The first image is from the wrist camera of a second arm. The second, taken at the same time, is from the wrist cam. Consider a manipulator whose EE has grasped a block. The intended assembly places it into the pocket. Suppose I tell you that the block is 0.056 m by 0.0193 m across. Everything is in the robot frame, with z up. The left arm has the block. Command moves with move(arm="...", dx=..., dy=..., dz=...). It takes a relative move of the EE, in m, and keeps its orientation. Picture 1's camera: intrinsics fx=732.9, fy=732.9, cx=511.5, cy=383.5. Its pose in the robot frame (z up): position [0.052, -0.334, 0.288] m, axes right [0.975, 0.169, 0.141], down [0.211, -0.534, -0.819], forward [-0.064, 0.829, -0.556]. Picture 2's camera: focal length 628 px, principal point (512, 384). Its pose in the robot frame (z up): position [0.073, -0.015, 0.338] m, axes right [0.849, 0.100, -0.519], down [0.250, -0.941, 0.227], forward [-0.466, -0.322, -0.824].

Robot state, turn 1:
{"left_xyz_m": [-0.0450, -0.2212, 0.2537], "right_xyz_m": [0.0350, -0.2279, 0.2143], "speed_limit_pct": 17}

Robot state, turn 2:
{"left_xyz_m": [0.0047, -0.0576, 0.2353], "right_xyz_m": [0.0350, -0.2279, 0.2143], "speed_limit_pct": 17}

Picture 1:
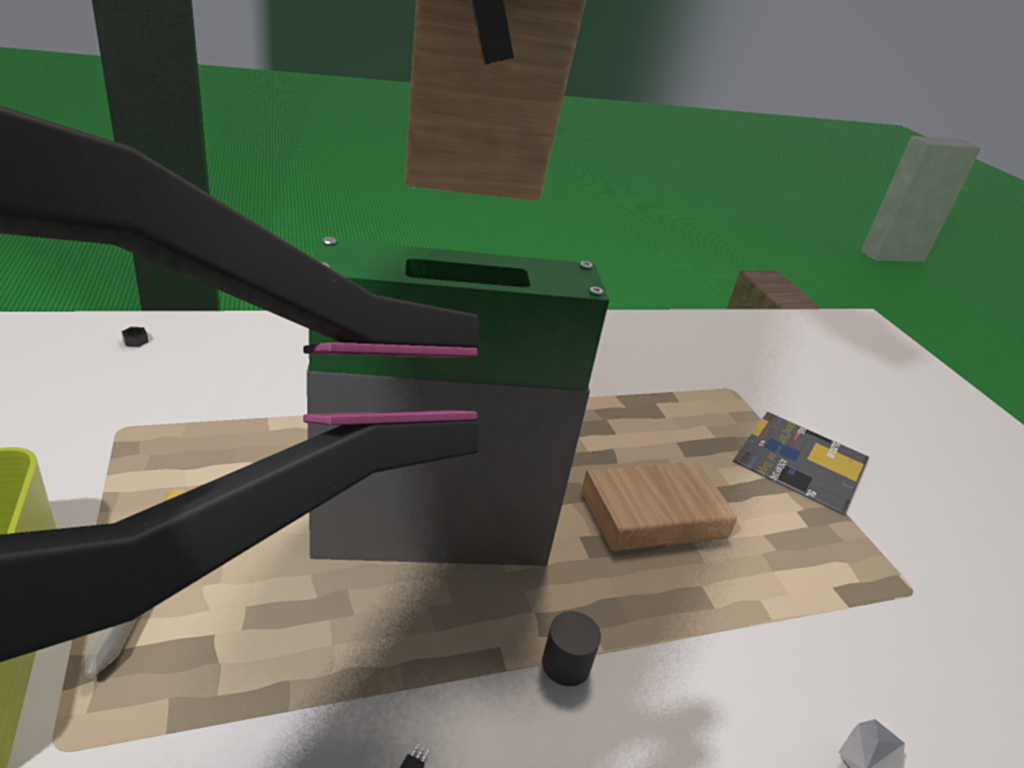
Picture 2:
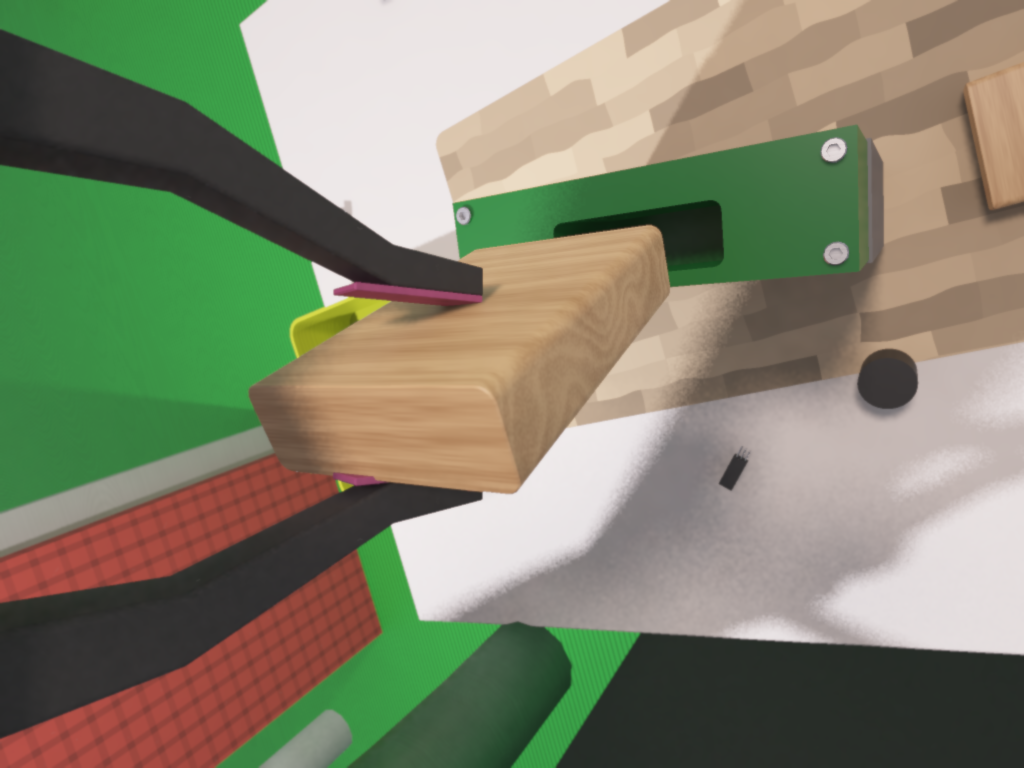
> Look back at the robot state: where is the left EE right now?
[0.0047, -0.0576, 0.2353]
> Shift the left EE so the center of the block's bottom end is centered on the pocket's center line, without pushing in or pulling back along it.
move(arm="left", dx=0.0013, dy=0.0061, dz=0.0000)
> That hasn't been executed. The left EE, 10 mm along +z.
move(arm="left", dx=0.0000, dy=0.0000, dz=0.0100)
